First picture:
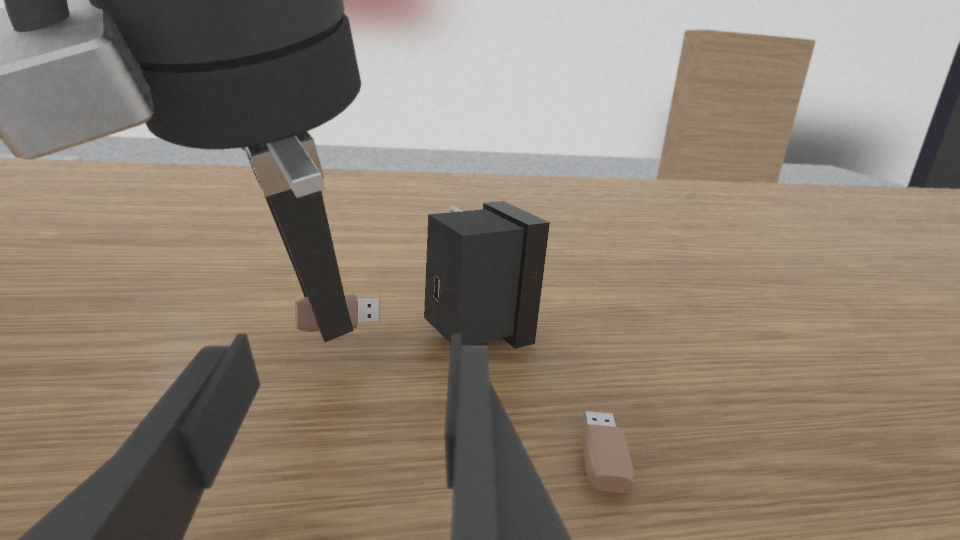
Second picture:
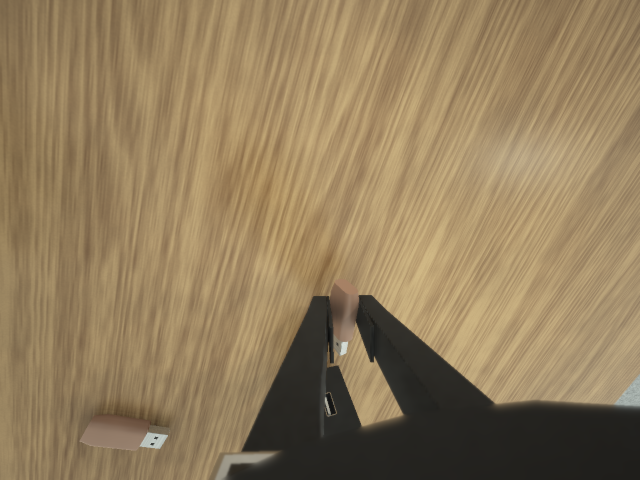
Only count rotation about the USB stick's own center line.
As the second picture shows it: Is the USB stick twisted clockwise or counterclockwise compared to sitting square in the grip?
counterclockwise

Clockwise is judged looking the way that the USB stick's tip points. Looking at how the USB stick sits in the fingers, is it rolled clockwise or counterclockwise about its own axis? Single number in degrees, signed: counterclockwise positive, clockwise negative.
+31
